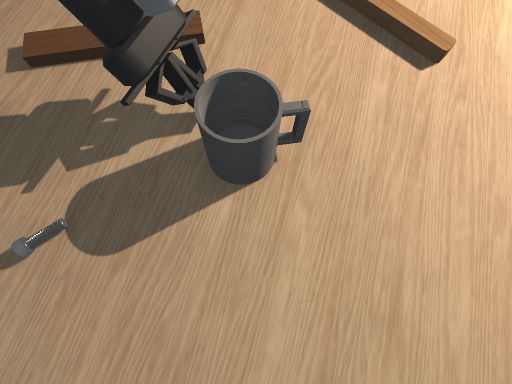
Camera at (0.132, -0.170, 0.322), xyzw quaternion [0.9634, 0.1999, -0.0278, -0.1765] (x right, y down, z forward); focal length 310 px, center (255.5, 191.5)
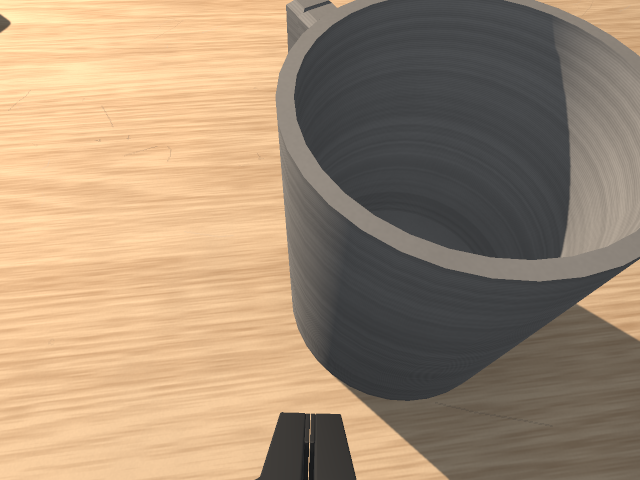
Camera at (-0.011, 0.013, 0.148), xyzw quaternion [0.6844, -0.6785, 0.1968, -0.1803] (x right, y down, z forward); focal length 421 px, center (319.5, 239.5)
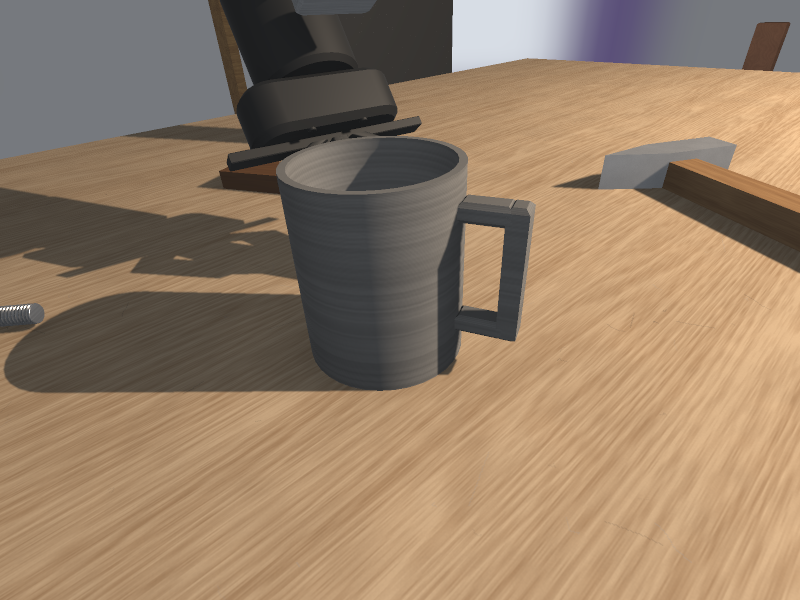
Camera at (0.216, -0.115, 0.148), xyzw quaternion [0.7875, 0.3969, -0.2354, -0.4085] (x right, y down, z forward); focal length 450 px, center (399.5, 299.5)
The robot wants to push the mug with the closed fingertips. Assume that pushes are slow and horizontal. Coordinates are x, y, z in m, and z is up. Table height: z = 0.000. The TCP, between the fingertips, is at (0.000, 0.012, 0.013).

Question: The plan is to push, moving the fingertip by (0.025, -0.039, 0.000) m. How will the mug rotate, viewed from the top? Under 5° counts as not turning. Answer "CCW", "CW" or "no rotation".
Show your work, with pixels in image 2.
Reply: The push goes from (309, 447) to (431, 360).
In image 2, it goes mostly right.
The center of mass is at (405, 224). Projected to the push's height, it's at (390, 264).
The push's line passes below the center of mass.
Pushing right, below the center of mass, turns it counterclockwise.
Answer: CCW
